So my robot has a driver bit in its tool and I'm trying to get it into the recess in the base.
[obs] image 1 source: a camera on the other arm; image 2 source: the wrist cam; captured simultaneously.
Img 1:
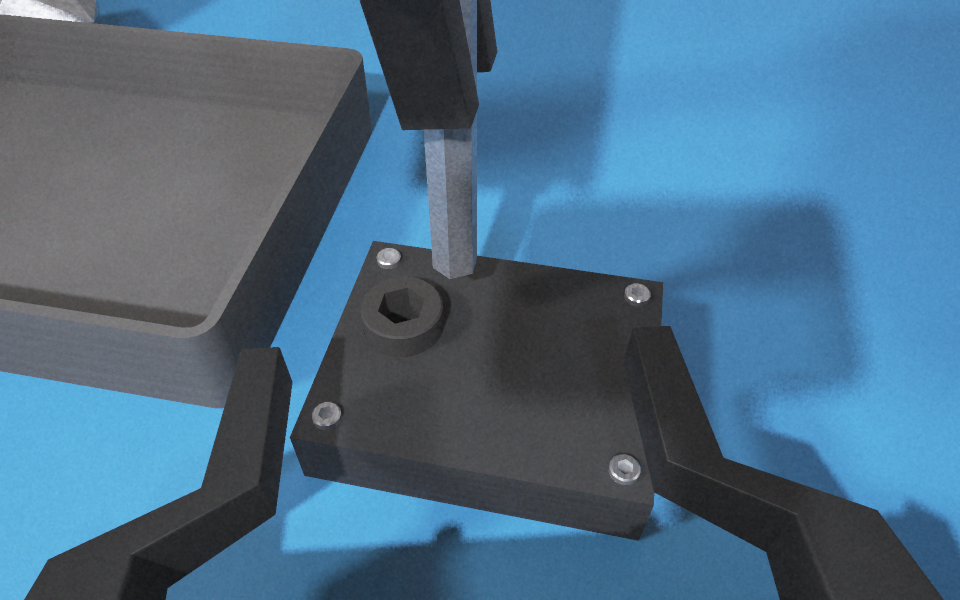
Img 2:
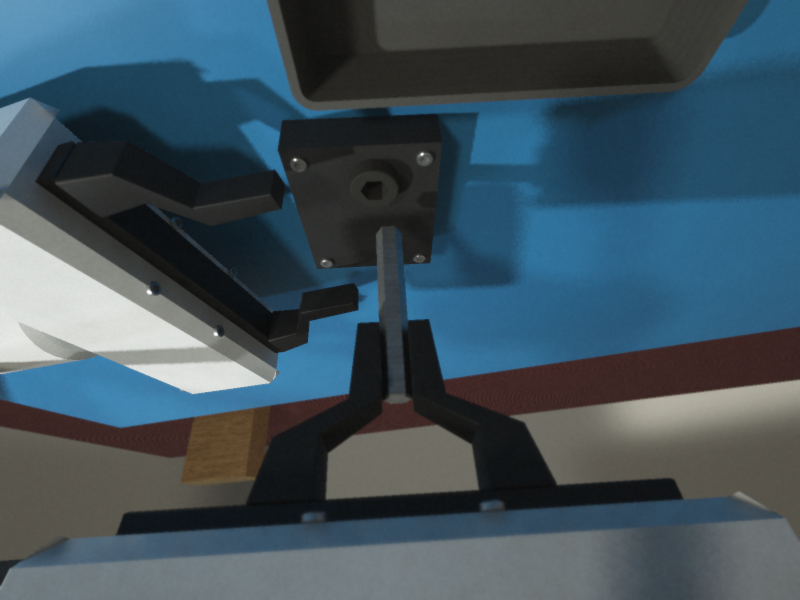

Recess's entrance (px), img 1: (401, 305)
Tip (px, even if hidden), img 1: (455, 264)
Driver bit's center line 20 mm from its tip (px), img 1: (452, 184)
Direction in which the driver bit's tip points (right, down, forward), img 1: [0.01, 0.66, 0.75]
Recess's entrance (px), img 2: (374, 190)
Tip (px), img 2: (388, 232)
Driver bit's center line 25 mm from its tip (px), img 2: (391, 291)
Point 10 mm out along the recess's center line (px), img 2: (375, 212)
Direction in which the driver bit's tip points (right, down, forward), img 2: [-0.06, -0.86, 0.51]
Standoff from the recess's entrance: 9.9 mm
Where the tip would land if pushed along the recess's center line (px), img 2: (387, 211)
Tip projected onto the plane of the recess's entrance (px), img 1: (456, 298)

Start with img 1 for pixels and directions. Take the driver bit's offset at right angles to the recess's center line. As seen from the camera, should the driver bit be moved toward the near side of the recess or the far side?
near

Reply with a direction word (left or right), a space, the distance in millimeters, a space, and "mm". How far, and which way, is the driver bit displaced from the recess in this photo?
right 11.3 mm
